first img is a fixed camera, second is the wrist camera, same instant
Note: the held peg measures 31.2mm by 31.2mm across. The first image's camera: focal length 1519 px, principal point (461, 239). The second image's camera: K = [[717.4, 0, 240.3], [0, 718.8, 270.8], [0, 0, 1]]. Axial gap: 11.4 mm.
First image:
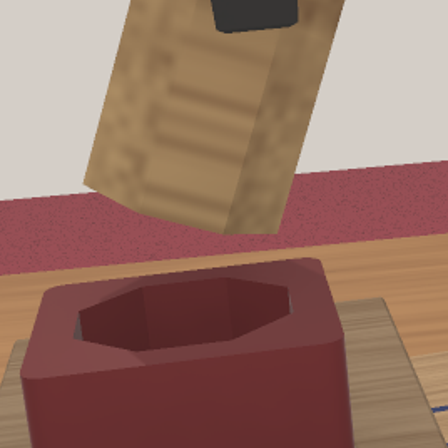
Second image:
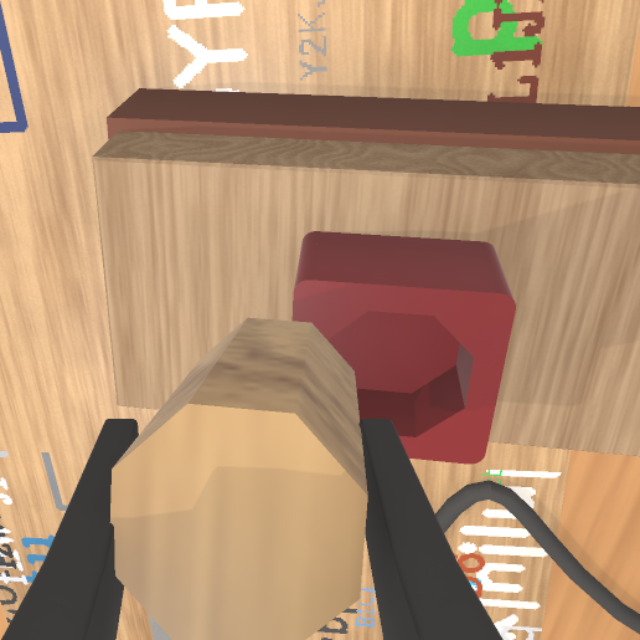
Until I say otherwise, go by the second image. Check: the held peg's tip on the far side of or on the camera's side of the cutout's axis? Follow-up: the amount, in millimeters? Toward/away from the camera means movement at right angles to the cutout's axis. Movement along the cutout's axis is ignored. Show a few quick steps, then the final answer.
The second image: tip at (274, 395), cutout at (393, 376)
The first image: tip at (181, 199), cutout at (184, 311)
Let g be the gap along the axis, d the offset away from the second image's camera, and s the offset to the right in the second image
s ≈ -24.2 mm
In the second image it looks 3.0 mm out along the axis: 0.58 g + 0.8 d + 0.11 s = 3.0
In the first image it looks 18.1 mm out along the axis: 0.95 g - 0.3 s = 18.1
Solving: g = 11.4 mm, d = -1.2 mm
So: 1.2 mm to the camera's side

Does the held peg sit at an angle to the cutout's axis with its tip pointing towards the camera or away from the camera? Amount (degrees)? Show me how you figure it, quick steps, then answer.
If it were straight, the held peg would be seen about 38° from end-on
It's seen about 17° from end-on
Its tail end leans 38 - 17 = 21° towards the camera, so its tip points away from the camera
So: 21° away

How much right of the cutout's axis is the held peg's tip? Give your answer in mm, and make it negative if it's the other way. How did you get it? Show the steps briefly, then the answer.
Tip at (274, 395), cutout at (393, 376)
Gap along the axis ≈ 11.4 mm
Pushed straight in, it lands at (280, 363)
Its miss has a component of 113.3 px left
Scale that way ≈ 4.68 px/mm
Offset = 113.3 / 4.68 = 24.2 mm
So: -24.2

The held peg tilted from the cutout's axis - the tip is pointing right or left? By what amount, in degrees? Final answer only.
1° left
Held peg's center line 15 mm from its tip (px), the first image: (205, 111)
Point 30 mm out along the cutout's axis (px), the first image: (159, 113)
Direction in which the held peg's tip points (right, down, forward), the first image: [-0.30, 0.93, 0.20]
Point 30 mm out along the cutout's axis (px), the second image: (399, 476)
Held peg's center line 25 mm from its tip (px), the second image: (262, 437)
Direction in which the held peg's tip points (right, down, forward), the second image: [0.13, -0.11, 0.99]
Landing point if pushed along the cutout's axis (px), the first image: (189, 266)
